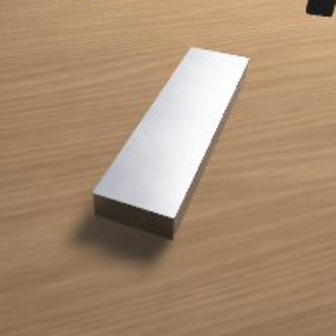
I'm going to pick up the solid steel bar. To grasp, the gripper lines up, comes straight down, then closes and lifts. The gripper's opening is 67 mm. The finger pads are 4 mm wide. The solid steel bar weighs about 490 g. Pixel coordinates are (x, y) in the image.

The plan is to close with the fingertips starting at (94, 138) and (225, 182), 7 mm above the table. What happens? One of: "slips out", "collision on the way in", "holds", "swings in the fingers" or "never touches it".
holds
